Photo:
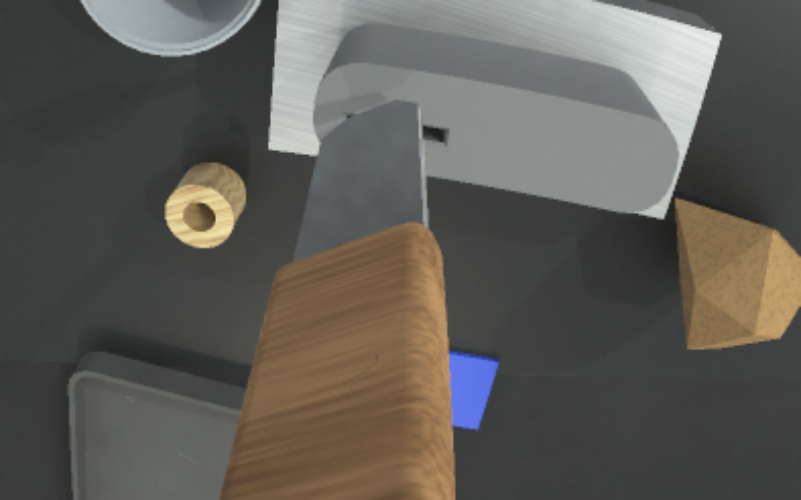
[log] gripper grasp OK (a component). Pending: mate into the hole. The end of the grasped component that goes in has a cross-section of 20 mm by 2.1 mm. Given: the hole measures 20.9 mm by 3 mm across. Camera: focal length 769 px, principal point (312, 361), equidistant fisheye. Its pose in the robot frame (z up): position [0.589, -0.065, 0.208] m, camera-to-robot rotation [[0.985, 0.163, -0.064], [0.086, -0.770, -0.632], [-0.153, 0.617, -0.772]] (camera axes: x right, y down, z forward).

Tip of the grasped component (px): (372, 111)
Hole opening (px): (395, 129)
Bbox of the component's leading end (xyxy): [346, 99, 397, 122]
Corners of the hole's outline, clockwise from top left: (345, 115), (446, 130), (443, 143), (344, 128)
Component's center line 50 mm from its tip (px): (360, 234)
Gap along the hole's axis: 3.3 mm
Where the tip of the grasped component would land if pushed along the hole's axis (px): (373, 105)
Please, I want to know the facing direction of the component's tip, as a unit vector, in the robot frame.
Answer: [-0.05, 0.01, -1.00]
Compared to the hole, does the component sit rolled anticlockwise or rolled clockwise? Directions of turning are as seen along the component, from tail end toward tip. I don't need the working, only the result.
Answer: Anticlockwise
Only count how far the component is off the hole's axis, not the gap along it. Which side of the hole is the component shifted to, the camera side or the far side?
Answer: The camera side, 4.1 mm.
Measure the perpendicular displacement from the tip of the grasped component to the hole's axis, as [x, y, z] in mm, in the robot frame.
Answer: [5.0, -4.4, 0.0]
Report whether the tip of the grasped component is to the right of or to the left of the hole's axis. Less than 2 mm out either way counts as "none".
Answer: Left
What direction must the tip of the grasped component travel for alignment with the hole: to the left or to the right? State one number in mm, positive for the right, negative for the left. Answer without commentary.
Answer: 5.3
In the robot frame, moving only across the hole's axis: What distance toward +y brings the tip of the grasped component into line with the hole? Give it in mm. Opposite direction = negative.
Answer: -4.4
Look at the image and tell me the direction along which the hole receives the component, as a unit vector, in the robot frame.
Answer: [0.00, 0.00, -1.00]
